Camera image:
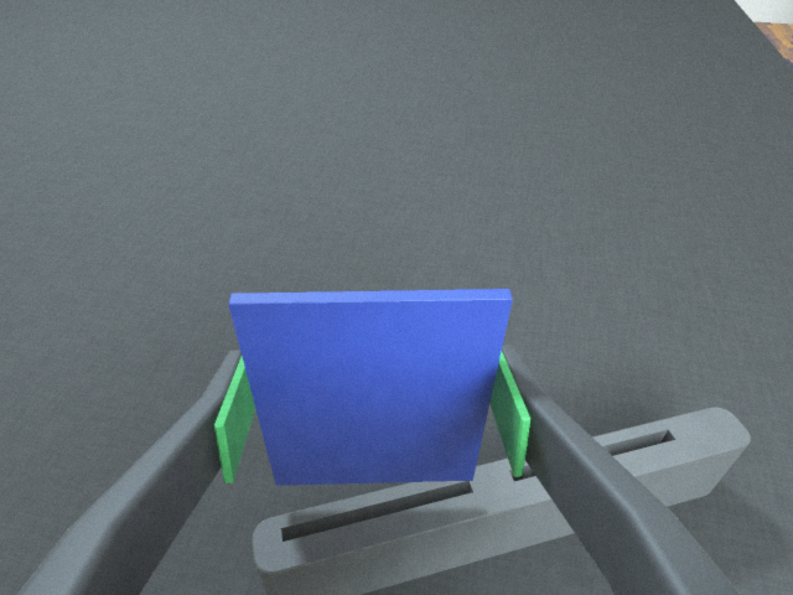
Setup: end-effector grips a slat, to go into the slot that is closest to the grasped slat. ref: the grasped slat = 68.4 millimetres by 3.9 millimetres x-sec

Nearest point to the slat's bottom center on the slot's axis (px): [379, 494]
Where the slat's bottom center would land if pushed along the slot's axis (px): [374, 493]
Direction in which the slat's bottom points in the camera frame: [0.00, 0.73, 0.68]
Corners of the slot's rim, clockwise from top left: [280, 528], [468, 480], [473, 492], [282, 542]
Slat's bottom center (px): [374, 478]

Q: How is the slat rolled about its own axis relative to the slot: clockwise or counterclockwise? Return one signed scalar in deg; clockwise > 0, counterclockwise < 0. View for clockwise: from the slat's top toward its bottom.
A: 13.6

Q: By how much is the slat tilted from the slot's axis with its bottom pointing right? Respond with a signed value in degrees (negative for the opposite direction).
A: 0.1
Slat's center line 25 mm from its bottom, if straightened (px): [374, 437]
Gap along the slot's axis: 10.7 mm
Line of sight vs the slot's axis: 26.6°
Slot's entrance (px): [379, 509]

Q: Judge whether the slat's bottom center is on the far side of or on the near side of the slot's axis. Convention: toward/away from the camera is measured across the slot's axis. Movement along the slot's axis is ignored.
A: Far side

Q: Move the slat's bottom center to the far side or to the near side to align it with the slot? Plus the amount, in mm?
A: Near side, 6.2 mm
